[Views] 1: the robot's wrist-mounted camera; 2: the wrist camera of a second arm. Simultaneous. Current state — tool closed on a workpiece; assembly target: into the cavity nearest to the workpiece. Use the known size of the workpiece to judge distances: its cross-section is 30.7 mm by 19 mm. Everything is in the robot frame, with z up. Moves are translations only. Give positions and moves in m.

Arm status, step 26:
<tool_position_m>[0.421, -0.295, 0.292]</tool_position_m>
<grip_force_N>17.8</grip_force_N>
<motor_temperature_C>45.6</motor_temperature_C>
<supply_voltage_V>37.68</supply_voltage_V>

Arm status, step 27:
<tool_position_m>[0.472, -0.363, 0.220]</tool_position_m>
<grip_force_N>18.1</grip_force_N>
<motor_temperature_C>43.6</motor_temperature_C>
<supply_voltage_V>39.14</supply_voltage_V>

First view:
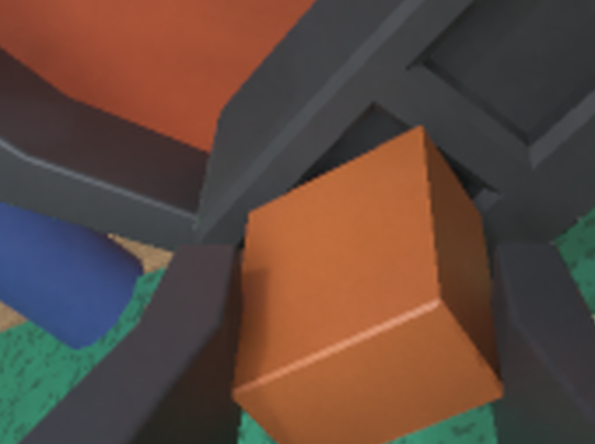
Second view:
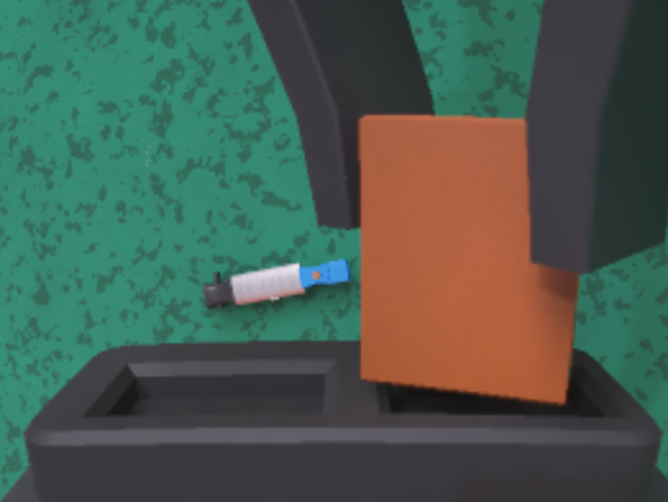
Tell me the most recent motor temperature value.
43.6 C
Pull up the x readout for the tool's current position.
0.472
